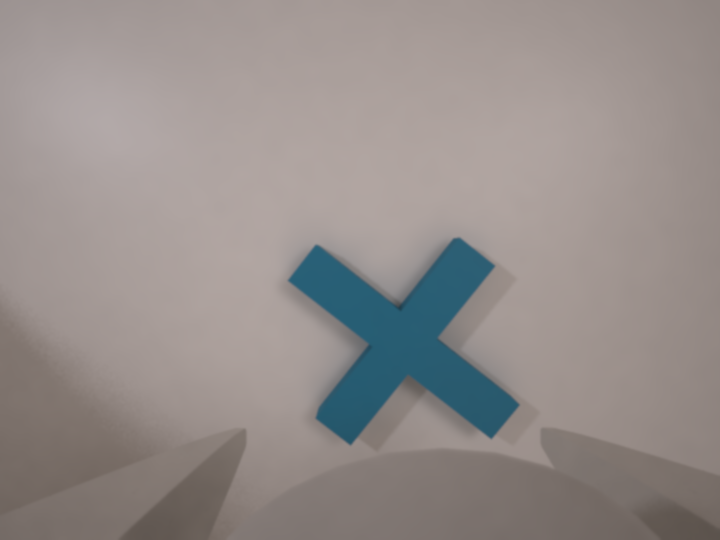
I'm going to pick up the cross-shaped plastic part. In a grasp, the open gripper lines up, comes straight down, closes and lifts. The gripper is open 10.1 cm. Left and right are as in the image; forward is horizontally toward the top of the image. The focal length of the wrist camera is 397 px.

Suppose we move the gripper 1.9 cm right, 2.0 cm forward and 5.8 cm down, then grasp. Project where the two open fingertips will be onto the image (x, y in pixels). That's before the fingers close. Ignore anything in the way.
(319, 340) and (527, 339)

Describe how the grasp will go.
It's held firmly, and lifts cleanly.

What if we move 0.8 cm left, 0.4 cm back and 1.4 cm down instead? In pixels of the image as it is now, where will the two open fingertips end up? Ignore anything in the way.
(237, 429) and (503, 428)

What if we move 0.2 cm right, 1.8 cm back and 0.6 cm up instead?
(248, 499) and (555, 499)
